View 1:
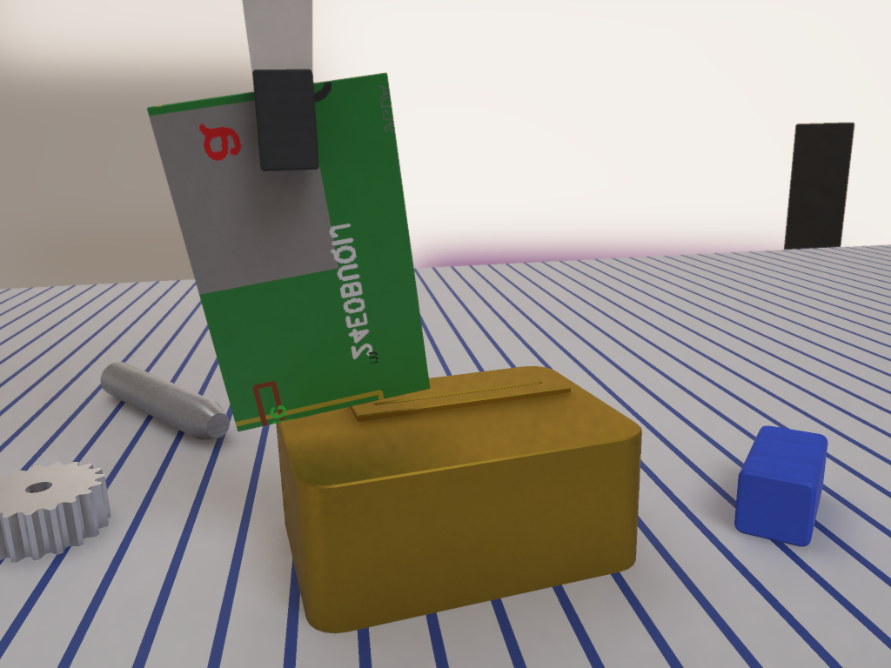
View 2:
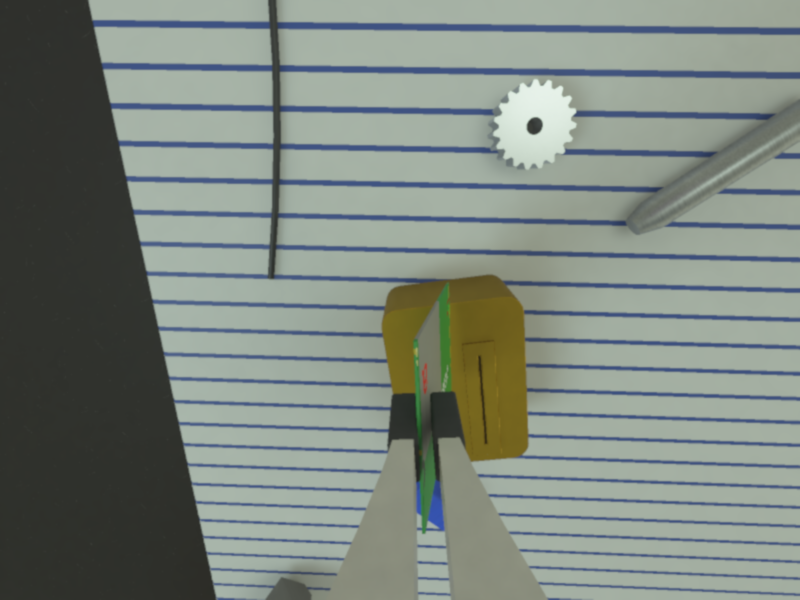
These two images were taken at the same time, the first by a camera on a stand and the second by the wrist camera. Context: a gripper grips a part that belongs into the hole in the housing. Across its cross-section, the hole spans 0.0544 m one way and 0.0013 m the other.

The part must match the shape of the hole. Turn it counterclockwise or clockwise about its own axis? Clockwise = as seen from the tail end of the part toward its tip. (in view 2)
Counterclockwise

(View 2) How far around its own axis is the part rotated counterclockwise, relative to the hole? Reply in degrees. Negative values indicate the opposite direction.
-4.2

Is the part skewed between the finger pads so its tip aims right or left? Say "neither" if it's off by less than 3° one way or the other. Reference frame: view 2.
Right

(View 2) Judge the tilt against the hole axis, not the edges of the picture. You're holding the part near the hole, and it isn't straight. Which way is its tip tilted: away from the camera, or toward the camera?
away

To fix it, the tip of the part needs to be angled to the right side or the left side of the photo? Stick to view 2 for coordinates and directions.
It needs to be angled to the left side.

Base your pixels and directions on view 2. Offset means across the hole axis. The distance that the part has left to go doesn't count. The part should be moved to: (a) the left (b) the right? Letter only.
b

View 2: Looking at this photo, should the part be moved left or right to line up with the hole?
It should be moved right.

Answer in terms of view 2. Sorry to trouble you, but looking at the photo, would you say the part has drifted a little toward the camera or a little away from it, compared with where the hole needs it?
toward

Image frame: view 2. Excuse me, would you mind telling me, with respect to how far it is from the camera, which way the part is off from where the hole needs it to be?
Too near the camera
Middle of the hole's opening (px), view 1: (460, 392)
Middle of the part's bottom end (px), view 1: (336, 409)
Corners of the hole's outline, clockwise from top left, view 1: (378, 402), (536, 382), (537, 383), (379, 404)
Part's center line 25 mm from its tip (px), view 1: (319, 329)
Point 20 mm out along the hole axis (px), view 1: (459, 331)
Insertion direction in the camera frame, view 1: [0.02, 0.97, 0.26]
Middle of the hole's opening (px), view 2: (483, 402)
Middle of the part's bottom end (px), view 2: (449, 338)
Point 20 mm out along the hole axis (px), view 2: (491, 427)
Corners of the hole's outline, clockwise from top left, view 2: (478, 358), (480, 358), (487, 443), (485, 443)
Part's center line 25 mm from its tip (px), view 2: (444, 357)
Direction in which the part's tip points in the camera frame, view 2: [0.22, -0.21, 0.95]
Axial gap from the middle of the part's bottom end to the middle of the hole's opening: 5 mm
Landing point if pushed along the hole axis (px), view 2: (448, 333)
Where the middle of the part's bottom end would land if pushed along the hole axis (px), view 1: (337, 426)

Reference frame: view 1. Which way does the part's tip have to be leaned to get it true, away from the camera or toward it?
Toward

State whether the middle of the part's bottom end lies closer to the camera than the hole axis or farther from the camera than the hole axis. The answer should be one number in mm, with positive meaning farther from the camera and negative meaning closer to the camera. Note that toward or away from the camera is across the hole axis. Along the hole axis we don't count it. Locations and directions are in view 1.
-24

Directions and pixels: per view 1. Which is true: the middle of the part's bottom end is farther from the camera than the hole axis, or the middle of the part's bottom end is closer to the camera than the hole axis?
Closer
